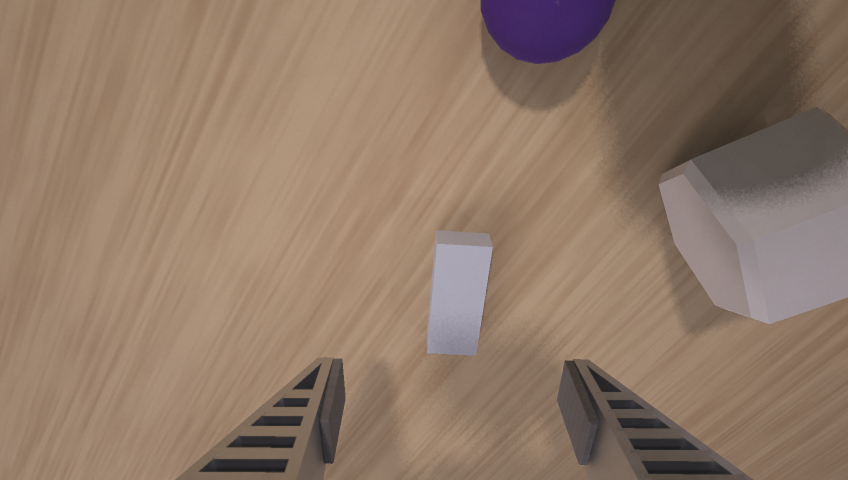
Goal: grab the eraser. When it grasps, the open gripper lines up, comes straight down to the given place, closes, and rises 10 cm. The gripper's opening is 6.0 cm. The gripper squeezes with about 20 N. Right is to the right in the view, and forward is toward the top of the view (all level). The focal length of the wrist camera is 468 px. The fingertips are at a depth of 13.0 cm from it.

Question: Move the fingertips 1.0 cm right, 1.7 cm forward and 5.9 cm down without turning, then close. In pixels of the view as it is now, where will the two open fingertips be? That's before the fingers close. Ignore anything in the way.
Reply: (391, 229) and (551, 231)

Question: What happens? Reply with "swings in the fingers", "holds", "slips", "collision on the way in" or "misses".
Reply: holds
